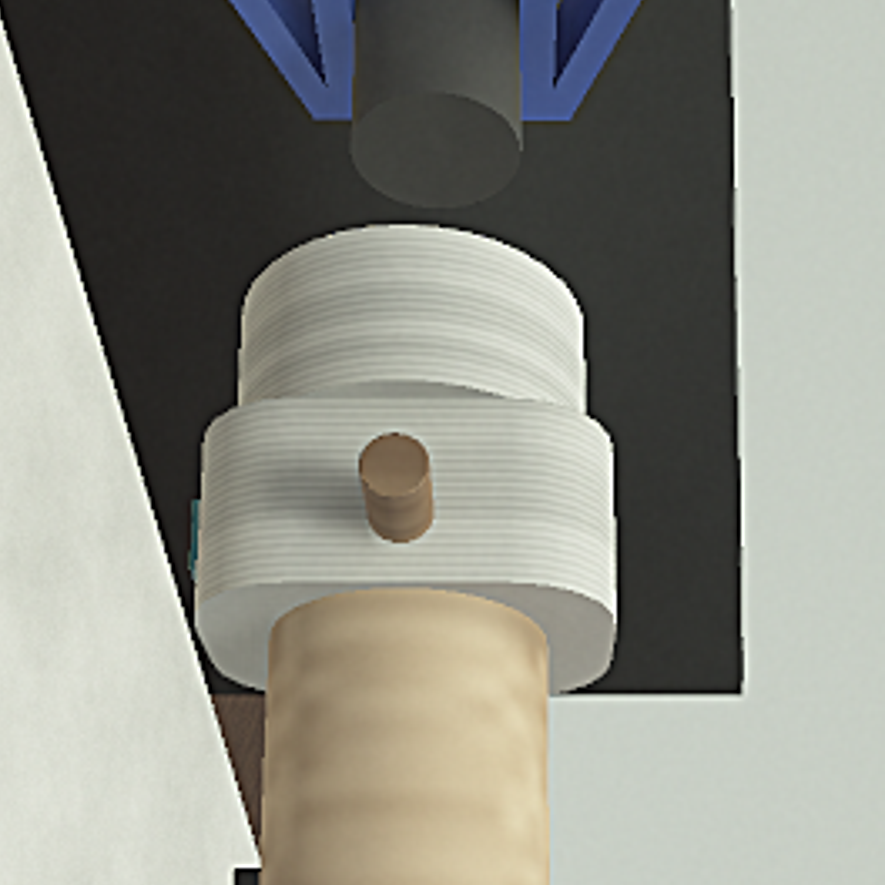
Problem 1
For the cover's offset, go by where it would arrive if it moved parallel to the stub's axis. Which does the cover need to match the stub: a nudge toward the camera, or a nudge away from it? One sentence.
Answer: It needs a nudge away from the camera.
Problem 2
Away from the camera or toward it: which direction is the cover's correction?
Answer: Away from the camera.
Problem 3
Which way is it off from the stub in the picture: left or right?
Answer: Left
